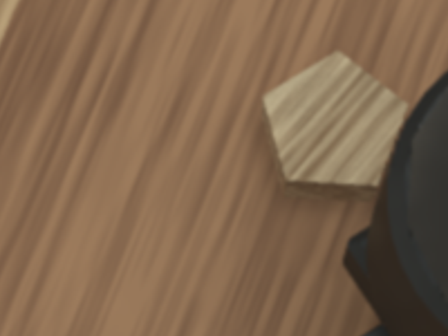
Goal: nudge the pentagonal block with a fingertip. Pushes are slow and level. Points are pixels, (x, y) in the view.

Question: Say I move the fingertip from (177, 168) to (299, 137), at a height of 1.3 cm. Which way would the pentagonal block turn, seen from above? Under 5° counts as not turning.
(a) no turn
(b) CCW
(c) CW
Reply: a
